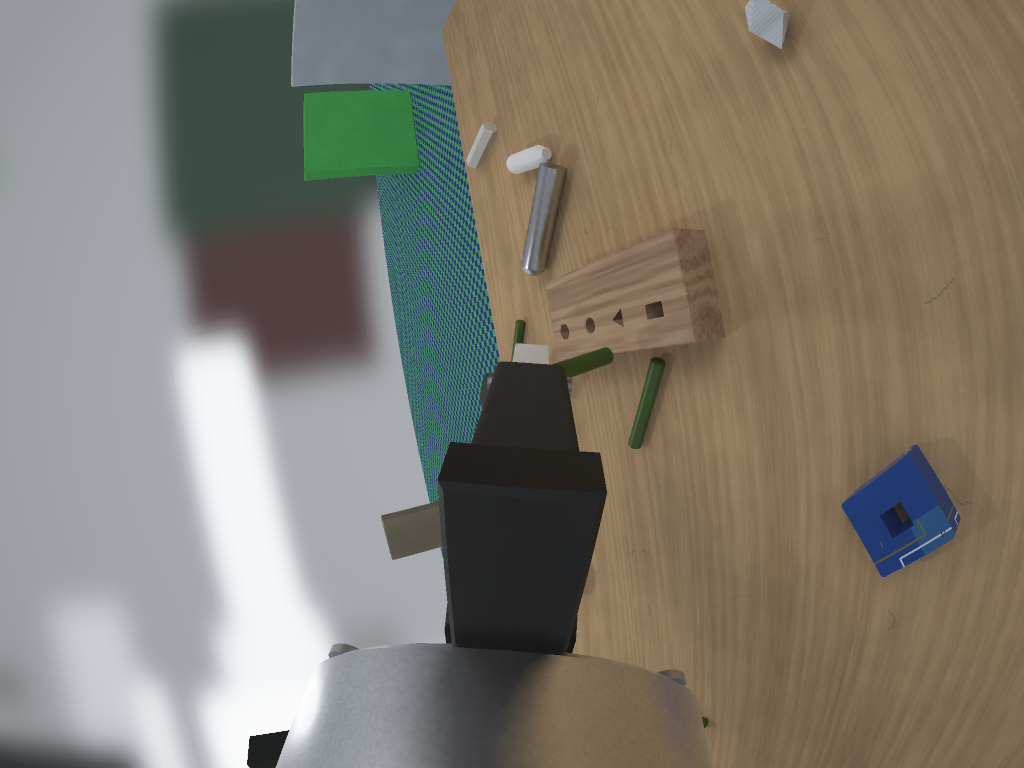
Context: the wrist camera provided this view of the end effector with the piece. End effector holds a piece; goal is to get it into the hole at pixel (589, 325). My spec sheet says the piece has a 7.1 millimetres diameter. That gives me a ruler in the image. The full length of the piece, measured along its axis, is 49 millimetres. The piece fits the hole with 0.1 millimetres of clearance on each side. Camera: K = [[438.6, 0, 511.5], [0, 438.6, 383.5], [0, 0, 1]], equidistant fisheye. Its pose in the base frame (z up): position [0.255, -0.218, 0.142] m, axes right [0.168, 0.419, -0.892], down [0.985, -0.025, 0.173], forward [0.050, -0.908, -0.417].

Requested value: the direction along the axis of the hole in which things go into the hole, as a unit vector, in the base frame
[0.00, 0.00, -1.00]
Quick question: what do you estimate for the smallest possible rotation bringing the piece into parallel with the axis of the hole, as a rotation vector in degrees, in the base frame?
[5, -6, 0]
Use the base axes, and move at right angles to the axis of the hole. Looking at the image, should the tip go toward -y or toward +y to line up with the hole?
-y
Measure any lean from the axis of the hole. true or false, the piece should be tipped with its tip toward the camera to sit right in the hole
true
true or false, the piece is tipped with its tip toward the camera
false
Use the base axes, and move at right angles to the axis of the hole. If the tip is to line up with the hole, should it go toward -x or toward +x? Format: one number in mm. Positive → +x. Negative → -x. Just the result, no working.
-14.5
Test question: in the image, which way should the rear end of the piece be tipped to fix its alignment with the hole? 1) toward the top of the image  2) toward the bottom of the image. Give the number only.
1
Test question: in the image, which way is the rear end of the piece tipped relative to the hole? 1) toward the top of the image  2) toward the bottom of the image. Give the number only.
2
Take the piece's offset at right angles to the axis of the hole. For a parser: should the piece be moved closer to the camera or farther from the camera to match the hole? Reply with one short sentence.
It should be moved farther from the camera.
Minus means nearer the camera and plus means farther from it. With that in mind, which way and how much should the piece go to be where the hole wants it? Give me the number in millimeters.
+24.7 mm
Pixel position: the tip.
(608, 354)
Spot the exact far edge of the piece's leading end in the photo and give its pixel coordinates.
(604, 355)
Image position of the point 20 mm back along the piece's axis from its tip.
(572, 367)
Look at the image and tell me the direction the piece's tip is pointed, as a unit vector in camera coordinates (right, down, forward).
[0.83, -0.28, 0.49]
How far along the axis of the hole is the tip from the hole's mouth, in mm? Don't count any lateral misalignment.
10.4 mm
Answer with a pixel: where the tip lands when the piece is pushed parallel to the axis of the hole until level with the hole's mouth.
(627, 351)
